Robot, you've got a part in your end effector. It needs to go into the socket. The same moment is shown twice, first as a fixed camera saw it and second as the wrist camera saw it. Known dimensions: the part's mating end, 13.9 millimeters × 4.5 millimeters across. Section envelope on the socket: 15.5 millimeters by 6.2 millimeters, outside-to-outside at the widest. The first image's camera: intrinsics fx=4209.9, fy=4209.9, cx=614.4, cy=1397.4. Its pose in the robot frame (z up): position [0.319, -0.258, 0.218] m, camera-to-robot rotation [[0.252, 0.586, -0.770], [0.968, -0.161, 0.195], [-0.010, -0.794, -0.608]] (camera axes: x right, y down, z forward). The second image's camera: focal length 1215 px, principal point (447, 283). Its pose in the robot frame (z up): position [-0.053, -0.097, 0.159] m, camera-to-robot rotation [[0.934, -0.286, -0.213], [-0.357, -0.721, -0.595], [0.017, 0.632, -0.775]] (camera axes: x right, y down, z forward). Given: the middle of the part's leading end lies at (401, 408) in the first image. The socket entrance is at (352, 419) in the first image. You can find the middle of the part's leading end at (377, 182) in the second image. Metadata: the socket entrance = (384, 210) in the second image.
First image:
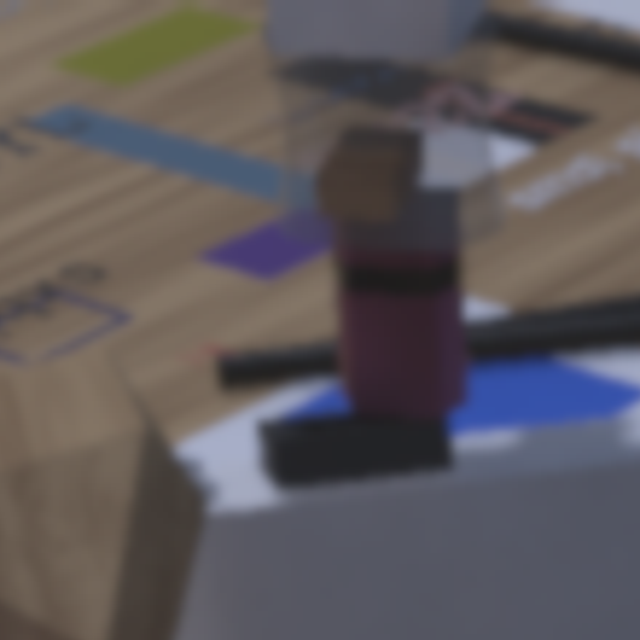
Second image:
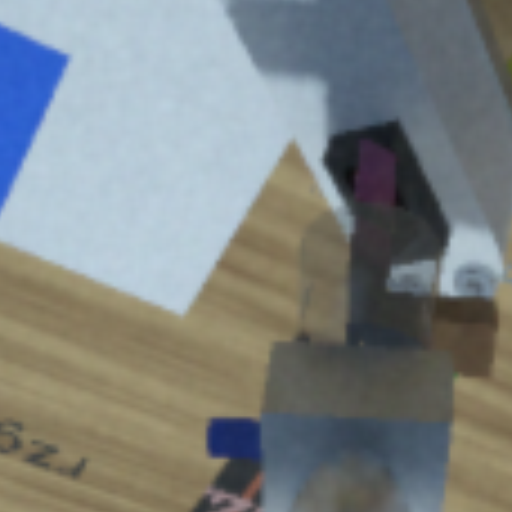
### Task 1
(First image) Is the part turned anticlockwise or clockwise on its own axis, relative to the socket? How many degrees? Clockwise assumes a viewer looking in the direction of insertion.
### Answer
25.5 degrees clockwise

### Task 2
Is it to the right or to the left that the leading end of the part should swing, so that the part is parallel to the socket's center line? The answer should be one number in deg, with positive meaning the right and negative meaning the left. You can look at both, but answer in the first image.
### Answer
1.4

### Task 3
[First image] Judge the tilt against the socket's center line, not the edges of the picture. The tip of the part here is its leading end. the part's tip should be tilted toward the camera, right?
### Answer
yes

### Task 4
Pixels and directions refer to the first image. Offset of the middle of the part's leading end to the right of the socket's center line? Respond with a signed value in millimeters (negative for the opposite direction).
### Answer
5.2

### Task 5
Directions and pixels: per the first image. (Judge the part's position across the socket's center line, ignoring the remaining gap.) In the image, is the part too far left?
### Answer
No
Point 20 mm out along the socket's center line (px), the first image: (335, 226)
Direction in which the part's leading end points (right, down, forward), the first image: [0.02, 0.80, 0.59]
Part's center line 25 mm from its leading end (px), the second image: (367, 311)
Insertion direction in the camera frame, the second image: [0.17, -0.68, 0.72]
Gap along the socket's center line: 0.8 mm
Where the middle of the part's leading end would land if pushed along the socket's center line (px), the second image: (378, 178)
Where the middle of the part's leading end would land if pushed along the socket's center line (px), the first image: (401, 416)

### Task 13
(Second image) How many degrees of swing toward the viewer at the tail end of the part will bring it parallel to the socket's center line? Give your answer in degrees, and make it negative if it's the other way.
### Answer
-6.0
